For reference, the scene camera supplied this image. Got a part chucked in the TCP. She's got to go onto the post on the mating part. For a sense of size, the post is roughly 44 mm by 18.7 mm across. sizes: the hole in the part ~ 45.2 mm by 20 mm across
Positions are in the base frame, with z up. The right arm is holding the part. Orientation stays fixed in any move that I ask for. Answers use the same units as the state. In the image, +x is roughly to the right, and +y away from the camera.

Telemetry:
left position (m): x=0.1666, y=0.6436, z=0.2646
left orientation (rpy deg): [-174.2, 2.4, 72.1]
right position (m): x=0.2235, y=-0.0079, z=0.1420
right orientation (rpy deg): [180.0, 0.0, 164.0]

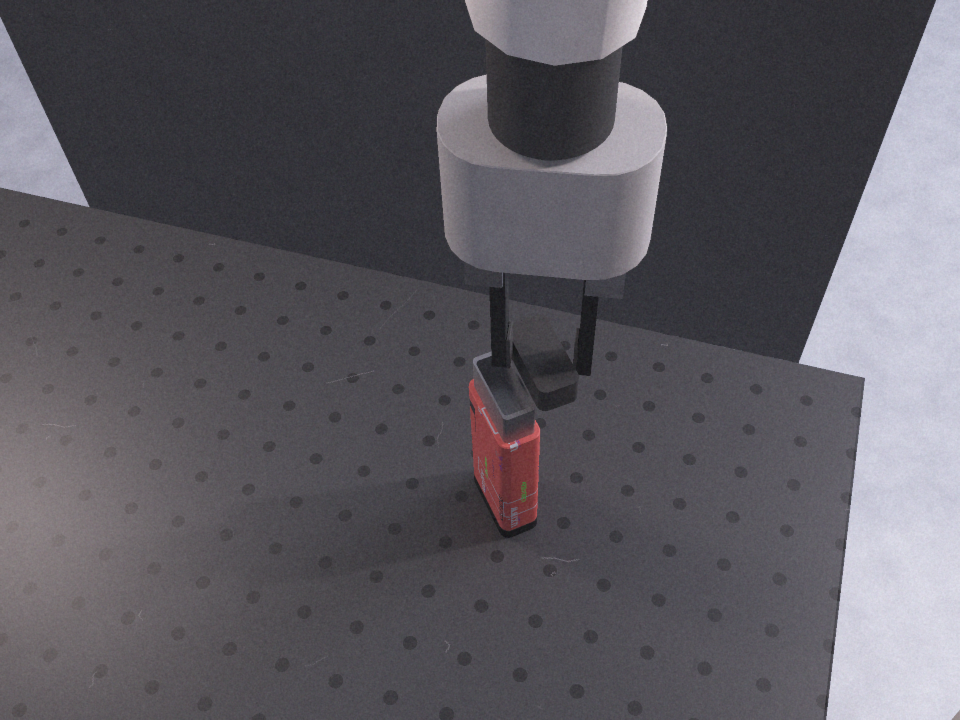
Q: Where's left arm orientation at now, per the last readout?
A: [-174.2, 2.4, 72.1]

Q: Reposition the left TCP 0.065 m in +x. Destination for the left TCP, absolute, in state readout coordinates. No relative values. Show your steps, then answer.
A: Now at x=0.1666, y=0.6436, z=0.2646
Move by x=0.0650, y=0.0000, z=0.0000
x: 0.1666 + 0.0650 = 0.2316
y: 0.6436 + 0.0000 = 0.6436
z: 0.2646 + 0.0000 = 0.2646
Answer: x=0.2316, y=0.6436, z=0.2646

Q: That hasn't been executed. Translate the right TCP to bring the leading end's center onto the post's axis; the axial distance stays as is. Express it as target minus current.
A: x=-0.0212, y=-0.0033, z=0.0000
